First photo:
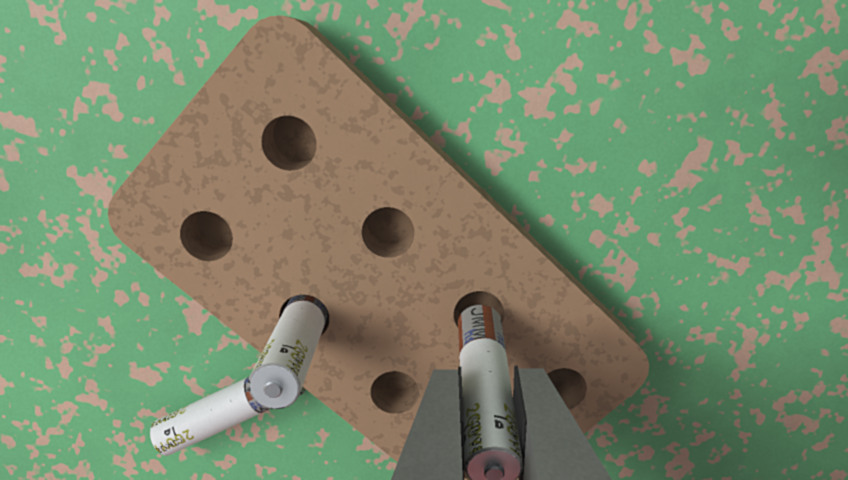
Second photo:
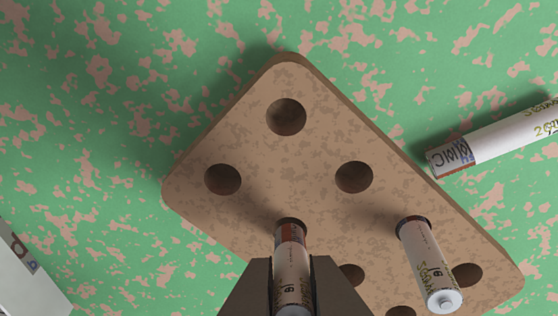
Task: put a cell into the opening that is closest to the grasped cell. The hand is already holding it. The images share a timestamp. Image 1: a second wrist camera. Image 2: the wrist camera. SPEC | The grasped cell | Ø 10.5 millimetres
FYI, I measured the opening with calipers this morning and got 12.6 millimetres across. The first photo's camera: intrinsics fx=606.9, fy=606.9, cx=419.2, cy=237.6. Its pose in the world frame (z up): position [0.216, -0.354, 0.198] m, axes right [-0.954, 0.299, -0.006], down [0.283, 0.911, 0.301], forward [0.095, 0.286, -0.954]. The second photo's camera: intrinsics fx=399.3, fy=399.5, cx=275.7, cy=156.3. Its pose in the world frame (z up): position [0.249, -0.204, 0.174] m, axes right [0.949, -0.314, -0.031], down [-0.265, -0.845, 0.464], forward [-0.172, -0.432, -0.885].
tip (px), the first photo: [479, 321]
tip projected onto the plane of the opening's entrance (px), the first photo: [478, 316]
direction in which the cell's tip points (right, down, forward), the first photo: [0.03, -0.48, 0.88]
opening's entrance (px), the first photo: [478, 314]

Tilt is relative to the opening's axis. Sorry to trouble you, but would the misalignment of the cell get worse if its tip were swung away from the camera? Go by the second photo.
Yes

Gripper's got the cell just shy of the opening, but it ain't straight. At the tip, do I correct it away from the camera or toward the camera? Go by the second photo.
Toward
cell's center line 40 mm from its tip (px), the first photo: [492, 451]
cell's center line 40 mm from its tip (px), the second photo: [293, 311]

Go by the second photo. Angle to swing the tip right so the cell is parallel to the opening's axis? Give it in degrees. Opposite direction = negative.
+1

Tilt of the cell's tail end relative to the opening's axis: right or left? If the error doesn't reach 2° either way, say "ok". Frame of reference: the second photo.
ok
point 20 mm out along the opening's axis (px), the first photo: [486, 353]
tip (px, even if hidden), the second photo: [289, 236]
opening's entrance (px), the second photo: [289, 231]
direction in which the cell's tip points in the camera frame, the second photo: [0.01, -0.28, 0.96]

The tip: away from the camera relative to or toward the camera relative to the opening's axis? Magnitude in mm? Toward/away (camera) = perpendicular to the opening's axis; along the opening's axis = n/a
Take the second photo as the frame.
toward, 0.4 mm
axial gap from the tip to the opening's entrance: 3.3 mm
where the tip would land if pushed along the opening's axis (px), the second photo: [289, 230]
